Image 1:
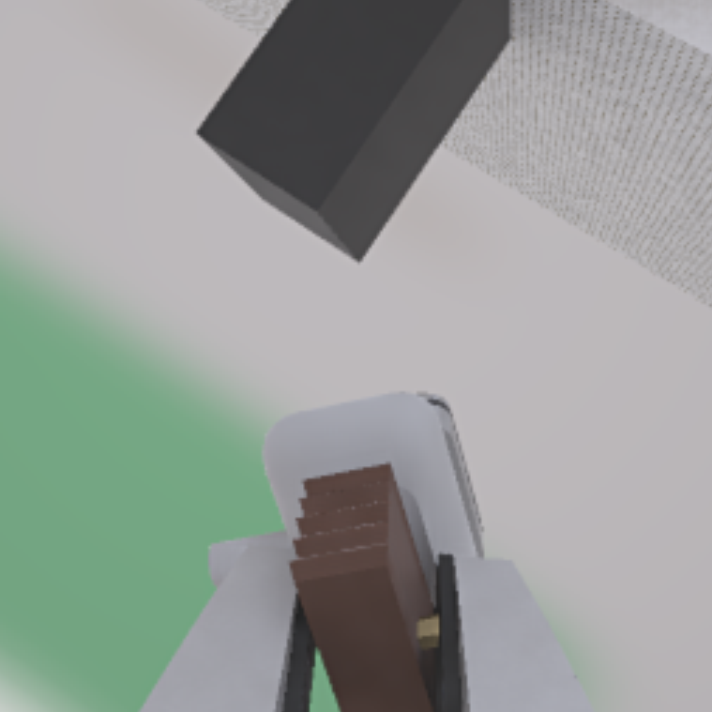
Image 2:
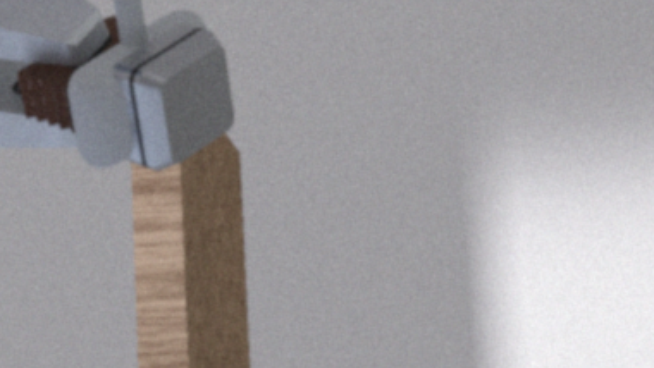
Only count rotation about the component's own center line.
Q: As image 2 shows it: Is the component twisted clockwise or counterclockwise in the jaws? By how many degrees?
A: Clockwise, 17°
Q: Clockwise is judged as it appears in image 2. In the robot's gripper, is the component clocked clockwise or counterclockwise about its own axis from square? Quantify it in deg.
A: Clockwise, 17°
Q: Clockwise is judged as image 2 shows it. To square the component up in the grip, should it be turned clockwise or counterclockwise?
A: Counterclockwise
